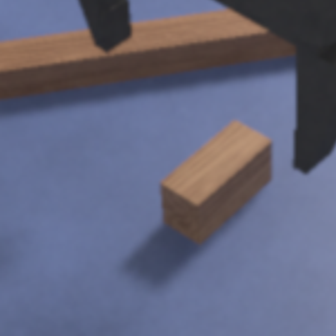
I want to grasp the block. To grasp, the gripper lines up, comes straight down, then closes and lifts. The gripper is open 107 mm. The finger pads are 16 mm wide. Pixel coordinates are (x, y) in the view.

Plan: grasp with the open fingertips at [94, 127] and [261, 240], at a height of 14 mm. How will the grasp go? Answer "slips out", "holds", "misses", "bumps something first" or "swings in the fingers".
holds
